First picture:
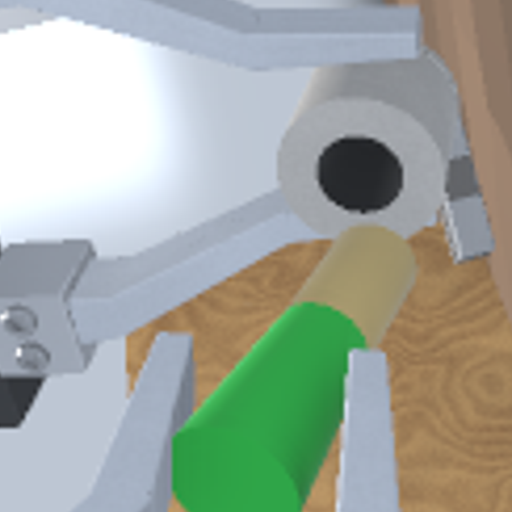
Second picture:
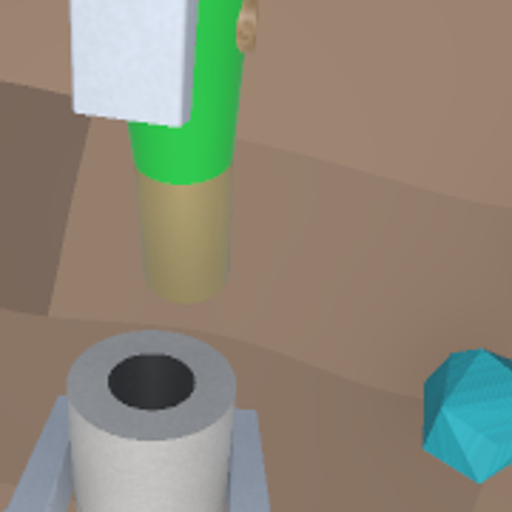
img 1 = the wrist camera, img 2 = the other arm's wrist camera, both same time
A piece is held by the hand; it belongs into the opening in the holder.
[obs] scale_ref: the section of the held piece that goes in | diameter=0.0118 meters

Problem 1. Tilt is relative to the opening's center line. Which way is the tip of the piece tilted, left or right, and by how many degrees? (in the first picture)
Right, 11 degrees

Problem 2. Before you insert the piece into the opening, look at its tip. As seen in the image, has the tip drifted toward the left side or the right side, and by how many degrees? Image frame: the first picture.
The right side, 11 degrees

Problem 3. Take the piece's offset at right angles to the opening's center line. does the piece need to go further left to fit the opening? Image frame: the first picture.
yes

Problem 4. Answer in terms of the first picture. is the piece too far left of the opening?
no

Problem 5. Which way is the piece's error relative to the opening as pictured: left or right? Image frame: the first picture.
Right

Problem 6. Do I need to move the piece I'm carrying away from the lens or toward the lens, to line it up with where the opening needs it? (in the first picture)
I need to move it toward the lens.

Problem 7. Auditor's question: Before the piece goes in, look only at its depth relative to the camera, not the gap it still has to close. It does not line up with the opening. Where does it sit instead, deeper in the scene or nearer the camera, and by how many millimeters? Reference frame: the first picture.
Deeper in the scene, 2.4 mm
